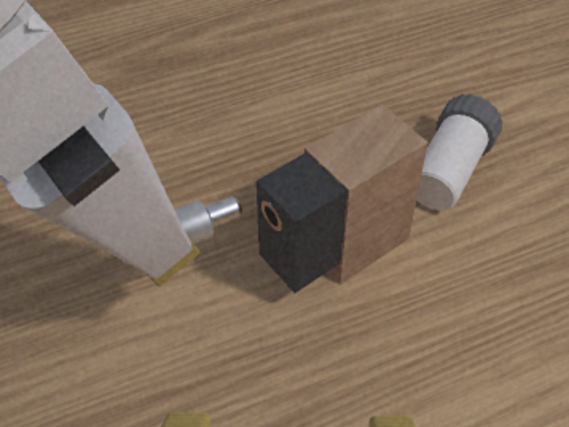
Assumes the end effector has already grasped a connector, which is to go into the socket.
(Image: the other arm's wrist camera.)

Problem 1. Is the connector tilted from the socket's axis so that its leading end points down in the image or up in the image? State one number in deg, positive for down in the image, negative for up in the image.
9
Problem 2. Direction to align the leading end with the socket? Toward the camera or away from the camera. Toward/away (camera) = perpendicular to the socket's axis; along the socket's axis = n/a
Toward
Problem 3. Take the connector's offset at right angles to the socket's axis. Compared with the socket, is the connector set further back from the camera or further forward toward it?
Further back
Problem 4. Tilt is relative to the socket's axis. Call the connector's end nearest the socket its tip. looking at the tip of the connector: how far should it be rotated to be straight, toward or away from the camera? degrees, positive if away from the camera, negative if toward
+8°
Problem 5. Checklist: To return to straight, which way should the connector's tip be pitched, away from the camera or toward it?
The tip should be pitched 8° away from the camera.
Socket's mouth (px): [271, 216]
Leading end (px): [238, 205]
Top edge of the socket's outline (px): [265, 205]
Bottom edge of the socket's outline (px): [277, 226]
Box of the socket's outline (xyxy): [264, 205, 278, 226]
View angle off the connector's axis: 79°
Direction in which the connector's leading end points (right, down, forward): [0.90, -0.34, 0.26]
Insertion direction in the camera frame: [0.79, -0.45, 0.41]
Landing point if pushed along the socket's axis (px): [255, 195]
